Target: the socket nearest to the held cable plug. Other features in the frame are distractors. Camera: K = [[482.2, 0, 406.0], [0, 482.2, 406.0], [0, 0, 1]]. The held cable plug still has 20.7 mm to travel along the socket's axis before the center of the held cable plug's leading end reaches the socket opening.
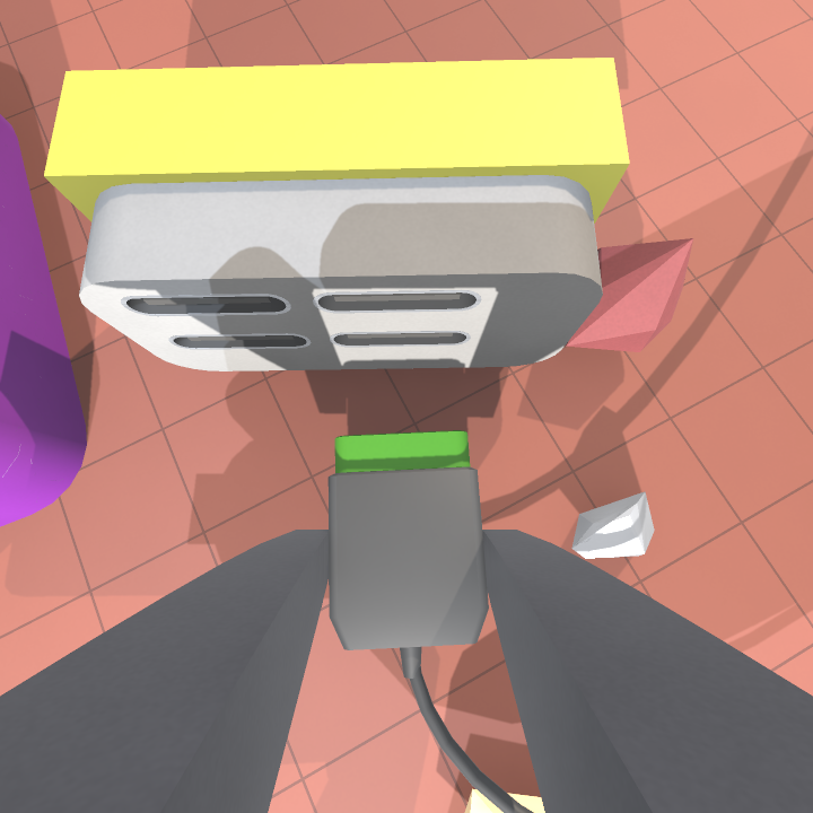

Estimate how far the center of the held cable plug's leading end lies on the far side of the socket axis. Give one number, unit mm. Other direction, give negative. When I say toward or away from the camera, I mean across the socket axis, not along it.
4.3
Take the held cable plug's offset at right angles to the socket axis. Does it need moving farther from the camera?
No.
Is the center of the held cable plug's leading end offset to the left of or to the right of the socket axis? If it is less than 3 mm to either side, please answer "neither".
neither
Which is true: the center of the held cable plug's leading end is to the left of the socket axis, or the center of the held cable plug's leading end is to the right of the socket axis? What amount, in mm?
right, 0.1 mm
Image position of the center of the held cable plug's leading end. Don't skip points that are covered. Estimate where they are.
(401,435)
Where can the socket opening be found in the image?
(400,339)
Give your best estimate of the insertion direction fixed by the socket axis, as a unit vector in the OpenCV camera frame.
[-0.01, -0.97, 0.25]
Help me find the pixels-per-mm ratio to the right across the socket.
4.5
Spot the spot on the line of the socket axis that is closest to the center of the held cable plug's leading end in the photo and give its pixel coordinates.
(400,431)
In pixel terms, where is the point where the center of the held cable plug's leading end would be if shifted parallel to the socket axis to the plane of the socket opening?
(400,346)
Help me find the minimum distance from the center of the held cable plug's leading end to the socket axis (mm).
4.3 mm
